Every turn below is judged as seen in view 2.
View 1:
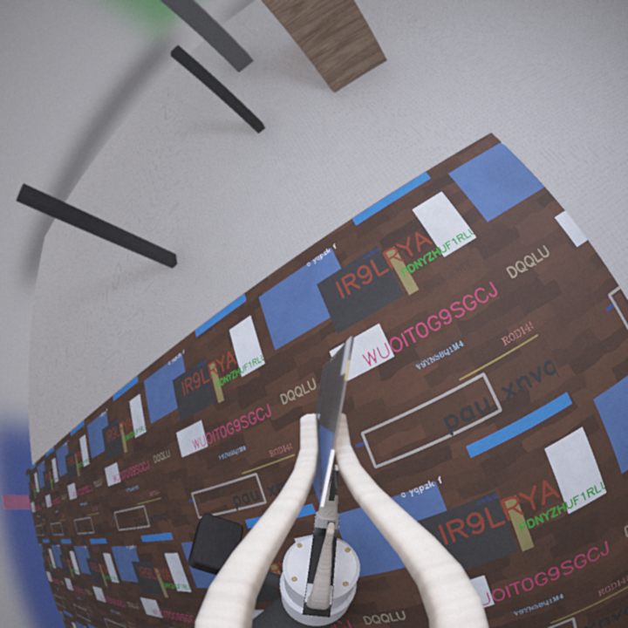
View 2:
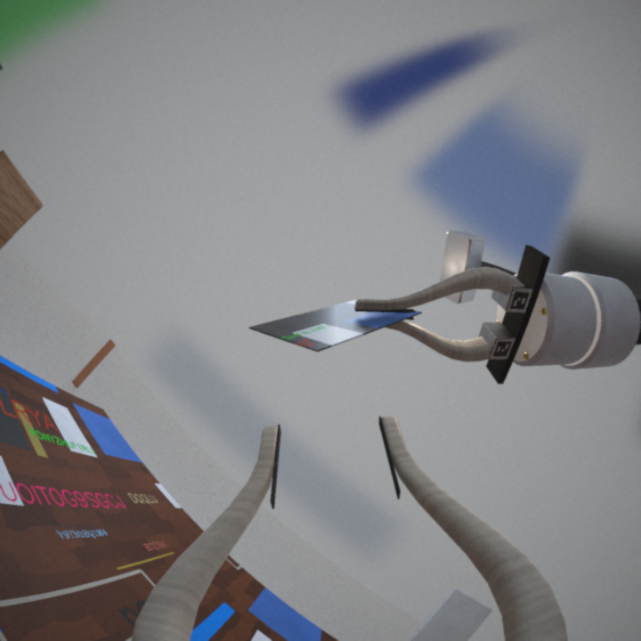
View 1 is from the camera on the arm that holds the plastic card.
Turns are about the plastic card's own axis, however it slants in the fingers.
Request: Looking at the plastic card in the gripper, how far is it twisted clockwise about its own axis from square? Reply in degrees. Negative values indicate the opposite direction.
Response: -14.9
